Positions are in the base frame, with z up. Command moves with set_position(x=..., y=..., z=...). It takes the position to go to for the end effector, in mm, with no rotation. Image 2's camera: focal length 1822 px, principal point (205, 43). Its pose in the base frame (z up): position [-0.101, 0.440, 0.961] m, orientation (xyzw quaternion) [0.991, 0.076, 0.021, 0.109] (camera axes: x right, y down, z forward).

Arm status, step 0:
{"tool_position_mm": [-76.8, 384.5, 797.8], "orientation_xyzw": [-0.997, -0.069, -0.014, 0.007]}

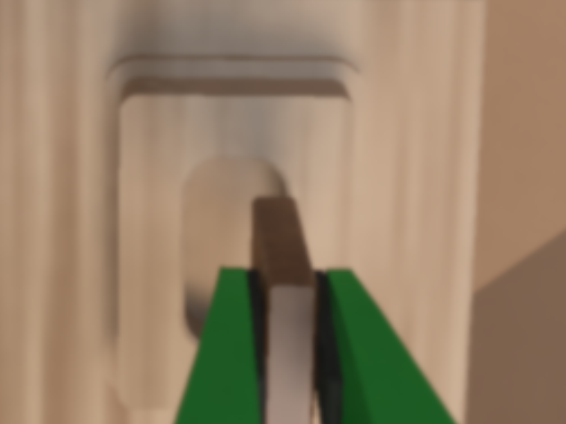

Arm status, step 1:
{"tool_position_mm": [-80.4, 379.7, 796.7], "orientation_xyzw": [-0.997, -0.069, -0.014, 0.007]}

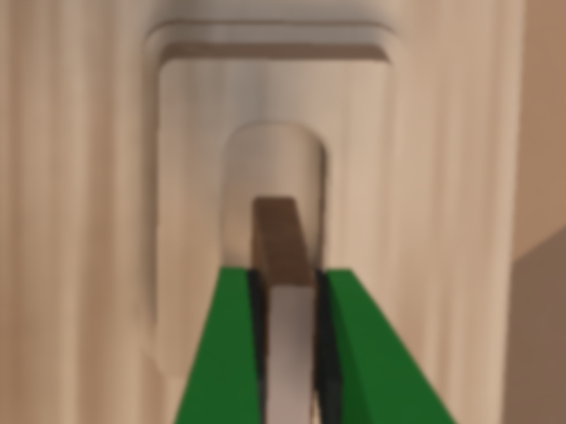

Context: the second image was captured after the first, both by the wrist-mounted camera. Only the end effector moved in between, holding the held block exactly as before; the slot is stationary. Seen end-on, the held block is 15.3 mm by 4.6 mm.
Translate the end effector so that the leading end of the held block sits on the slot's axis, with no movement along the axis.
set_position(x=-79.9, y=381.6, z=796.7)
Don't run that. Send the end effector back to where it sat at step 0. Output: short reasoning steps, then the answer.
Now at [-80.4, 379.7, 796.7]
Move by [3.6, 4.8, 1.1]
x: -80.4 + 3.6 = -76.8
y: 379.7 + 4.8 = 384.5
z: 796.7 + 1.1 = 797.8
Answer: set_position(x=-76.8, y=384.5, z=797.8)
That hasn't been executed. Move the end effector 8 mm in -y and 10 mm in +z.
set_position(x=-80.4, y=371.7, z=806.7)
